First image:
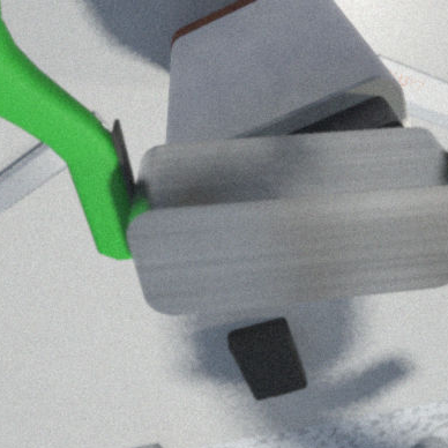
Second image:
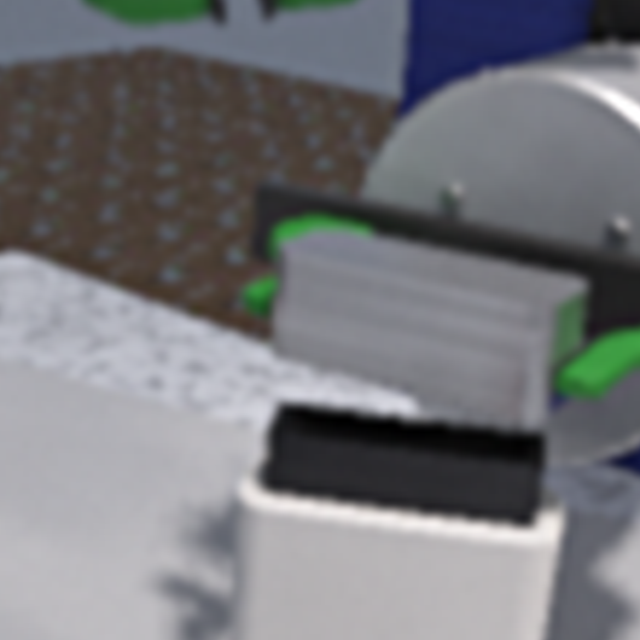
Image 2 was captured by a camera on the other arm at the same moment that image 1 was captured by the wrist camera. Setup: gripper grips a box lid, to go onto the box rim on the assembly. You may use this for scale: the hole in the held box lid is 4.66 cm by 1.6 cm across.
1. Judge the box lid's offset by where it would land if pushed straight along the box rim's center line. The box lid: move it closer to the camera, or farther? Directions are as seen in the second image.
Closer
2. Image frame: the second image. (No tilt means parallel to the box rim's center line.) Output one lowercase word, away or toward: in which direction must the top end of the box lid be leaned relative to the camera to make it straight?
toward
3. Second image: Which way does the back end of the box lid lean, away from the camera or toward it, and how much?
Away from the camera, 2 degrees.
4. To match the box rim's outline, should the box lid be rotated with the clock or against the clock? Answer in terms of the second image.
against
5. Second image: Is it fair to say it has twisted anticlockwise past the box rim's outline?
No
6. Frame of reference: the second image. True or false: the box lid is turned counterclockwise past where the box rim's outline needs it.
False
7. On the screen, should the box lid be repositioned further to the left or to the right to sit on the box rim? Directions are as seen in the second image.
It should be repositioned further to the left.
